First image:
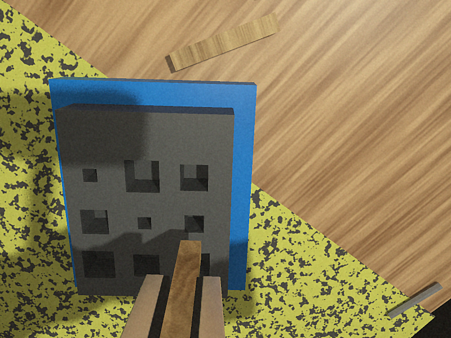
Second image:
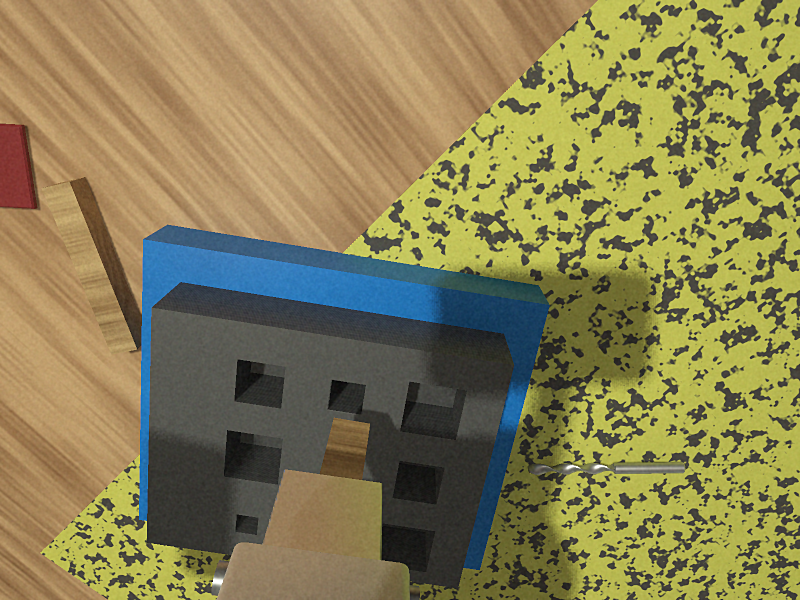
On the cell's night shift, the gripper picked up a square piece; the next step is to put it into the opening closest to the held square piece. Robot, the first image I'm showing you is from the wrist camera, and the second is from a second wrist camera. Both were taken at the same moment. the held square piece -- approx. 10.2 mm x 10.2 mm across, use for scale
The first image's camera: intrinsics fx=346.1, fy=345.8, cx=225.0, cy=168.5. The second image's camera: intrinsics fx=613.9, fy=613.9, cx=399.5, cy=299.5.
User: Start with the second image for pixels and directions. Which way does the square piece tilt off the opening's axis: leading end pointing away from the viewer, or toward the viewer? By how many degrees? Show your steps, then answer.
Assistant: If it were straight, the square piece would be seen about 33° from end-on
It's seen about 33° from end-on
Its tail end leans 33 - 33 = 0°
Answer: 0°
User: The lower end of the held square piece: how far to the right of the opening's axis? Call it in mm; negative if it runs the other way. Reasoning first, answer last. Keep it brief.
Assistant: Leading end at [349, 436], opening at [346, 397]
Gap along the axis ≈ 20.9 mm
Pushed straight in, it lands at [356, 399]
Its miss has a component of 9.8 px to the right
Scale that way ≈ 3.21 px/mm
Offset = 9.8 / 3.21 = 3.1 mm
Answer: 3.1
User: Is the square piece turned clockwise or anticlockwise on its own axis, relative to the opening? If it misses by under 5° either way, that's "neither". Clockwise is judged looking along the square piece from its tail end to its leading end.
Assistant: neither
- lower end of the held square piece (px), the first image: [190, 249]
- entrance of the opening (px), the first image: [194, 224]
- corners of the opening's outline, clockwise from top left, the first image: [184, 215], [203, 215], [203, 233], [184, 232]
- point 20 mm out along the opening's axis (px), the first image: [190, 243]
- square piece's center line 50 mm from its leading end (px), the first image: [179, 323]
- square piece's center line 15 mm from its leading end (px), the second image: [343, 468]
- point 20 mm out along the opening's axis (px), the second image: [338, 433]
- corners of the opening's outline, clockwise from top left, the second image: [331, 380], [365, 385], [361, 415], [327, 409]
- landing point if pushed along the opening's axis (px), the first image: [194, 229]
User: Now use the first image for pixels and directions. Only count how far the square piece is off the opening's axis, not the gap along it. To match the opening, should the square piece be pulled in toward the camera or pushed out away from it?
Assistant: Pulled in
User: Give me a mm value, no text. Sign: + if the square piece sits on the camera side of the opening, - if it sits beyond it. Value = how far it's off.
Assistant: -3.0
